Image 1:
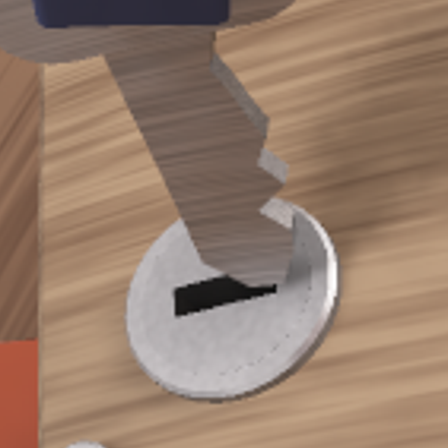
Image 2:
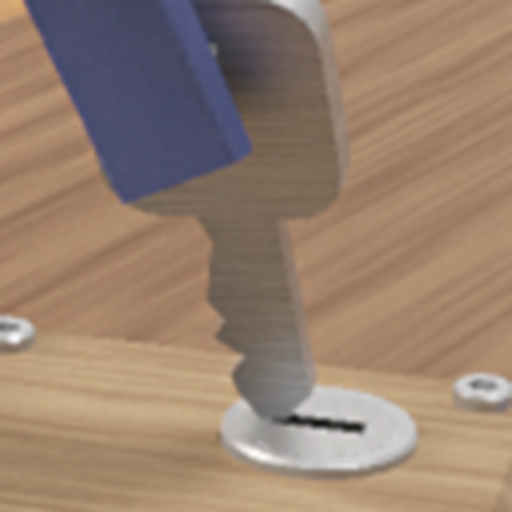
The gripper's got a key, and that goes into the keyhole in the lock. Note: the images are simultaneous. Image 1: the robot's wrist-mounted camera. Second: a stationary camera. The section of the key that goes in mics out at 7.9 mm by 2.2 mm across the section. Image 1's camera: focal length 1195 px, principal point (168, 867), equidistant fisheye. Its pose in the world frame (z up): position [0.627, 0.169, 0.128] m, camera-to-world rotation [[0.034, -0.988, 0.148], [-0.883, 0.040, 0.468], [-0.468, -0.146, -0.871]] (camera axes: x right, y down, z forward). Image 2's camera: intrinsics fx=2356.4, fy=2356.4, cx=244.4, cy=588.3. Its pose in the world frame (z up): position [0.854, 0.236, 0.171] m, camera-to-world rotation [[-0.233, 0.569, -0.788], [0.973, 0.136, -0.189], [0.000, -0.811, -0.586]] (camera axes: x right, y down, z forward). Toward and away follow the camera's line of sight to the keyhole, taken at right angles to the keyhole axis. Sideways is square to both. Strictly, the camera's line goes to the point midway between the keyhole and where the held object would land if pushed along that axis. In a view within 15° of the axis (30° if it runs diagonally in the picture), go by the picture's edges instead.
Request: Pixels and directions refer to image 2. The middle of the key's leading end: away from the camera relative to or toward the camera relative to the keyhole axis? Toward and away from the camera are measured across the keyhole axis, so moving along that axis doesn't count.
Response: away

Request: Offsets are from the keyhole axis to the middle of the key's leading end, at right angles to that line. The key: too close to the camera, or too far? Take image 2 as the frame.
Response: Too far

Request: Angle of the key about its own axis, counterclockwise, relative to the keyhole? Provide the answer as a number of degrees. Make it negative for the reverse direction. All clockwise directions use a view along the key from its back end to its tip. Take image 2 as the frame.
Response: -3

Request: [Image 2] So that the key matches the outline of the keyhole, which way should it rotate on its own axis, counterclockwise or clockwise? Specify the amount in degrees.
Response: counterclockwise, 3°

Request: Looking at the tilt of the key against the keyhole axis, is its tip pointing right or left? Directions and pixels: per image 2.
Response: right

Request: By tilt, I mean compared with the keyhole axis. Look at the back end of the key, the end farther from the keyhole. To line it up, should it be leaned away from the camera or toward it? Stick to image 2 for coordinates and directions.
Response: Away

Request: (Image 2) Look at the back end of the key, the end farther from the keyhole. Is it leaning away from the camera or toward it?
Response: Toward it
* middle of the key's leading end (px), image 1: (269, 275)
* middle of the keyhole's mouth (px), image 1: (224, 290)
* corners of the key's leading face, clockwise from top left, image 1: (255, 267), (286, 263), (283, 283), (252, 287)
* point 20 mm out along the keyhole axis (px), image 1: (81, 162)
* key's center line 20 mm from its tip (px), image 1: (176, 56)
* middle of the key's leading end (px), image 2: (276, 411)
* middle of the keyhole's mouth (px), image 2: (319, 423)
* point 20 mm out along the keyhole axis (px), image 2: (331, 204)
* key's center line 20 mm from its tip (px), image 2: (237, 227)
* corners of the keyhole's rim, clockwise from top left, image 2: (276, 412), (368, 423), (363, 435), (270, 423)
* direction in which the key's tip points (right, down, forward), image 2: [0.17, 0.70, 0.70]
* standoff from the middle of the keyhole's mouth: 0.7 mm
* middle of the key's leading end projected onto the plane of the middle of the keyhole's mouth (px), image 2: (275, 417)
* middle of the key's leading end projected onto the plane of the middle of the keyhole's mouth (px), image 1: (273, 278)

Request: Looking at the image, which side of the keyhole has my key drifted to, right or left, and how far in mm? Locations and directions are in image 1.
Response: Right, 3.2 mm
